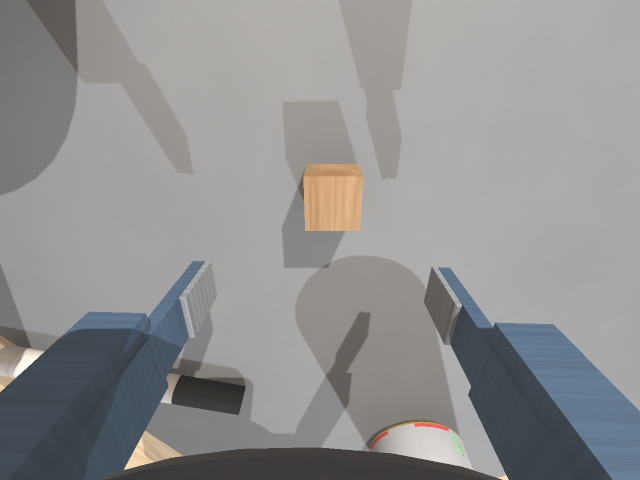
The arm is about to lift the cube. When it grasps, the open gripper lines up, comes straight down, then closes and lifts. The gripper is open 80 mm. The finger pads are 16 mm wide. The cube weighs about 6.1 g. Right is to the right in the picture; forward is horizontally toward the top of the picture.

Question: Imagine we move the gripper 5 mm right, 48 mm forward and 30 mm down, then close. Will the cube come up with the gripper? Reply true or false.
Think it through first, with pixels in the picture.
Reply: Open fingertips: (233, 136) and (435, 140)
Their height above the table: 5 mm
Way in: clear.
Between the pads: nothing. They close 3 mm to the side of it.
Answer: false

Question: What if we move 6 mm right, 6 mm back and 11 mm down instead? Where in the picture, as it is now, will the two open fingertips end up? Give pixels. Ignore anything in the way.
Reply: (239, 276) and (429, 281)

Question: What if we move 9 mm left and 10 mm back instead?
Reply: (195, 299) and (398, 305)

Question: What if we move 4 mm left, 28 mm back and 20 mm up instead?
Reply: (197, 373) and (420, 380)

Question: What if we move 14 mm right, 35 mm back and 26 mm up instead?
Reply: (245, 405) and (474, 412)

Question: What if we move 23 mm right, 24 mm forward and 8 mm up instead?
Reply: (267, 230) and (520, 236)
